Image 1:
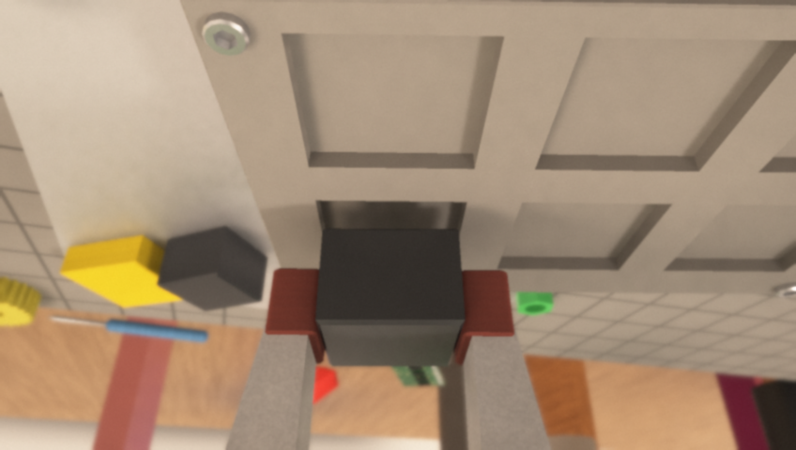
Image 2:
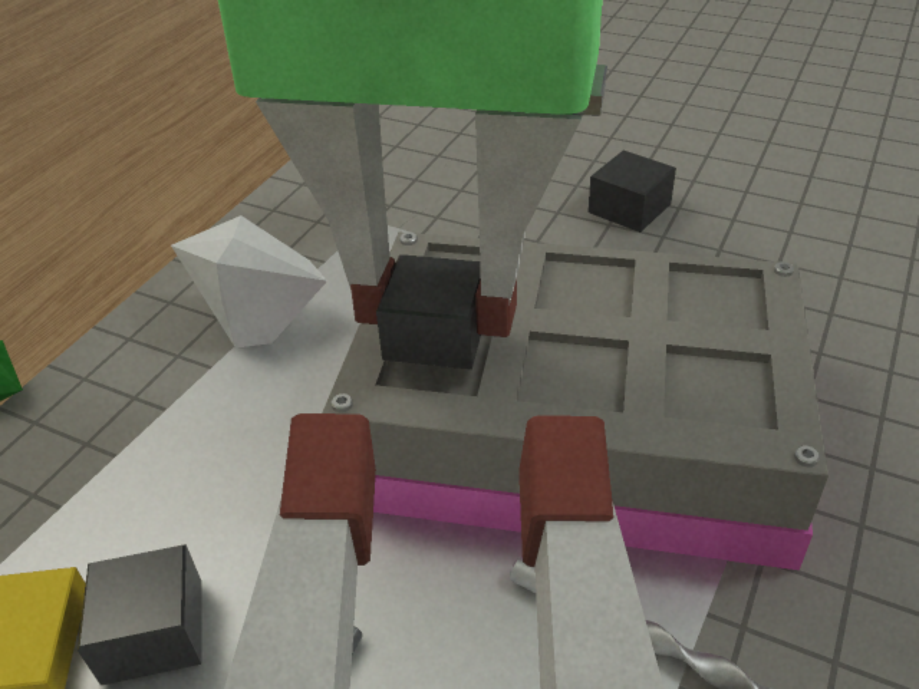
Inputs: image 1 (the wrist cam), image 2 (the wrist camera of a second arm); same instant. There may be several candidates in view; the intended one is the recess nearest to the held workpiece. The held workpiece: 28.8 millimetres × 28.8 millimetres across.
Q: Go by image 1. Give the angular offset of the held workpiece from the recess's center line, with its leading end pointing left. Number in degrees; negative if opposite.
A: 0
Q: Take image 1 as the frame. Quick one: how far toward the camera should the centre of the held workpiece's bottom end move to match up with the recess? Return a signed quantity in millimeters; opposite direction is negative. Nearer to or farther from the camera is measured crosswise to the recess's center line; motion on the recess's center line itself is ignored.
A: -2.1
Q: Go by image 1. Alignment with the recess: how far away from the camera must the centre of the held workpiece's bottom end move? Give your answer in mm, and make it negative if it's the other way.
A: 2.1
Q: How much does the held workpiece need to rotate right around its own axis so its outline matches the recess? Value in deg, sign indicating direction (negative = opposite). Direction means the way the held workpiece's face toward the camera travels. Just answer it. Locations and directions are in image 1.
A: 0
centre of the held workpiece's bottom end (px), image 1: [390, 258]
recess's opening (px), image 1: [391, 238]
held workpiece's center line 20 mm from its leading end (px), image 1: [390, 340]
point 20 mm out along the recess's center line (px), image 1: [390, 315]
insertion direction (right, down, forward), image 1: [0.00, -0.86, 0.51]
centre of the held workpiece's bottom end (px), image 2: [436, 336]
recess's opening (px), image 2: [436, 355]
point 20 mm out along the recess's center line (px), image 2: [432, 308]
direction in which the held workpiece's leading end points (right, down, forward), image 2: [0.03, 0.74, 0.67]
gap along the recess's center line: 6.5 mm
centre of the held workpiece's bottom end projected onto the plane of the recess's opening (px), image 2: [437, 351]
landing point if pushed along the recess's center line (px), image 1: [390, 233]
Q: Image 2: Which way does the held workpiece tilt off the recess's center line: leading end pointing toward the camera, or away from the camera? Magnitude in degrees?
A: 0°
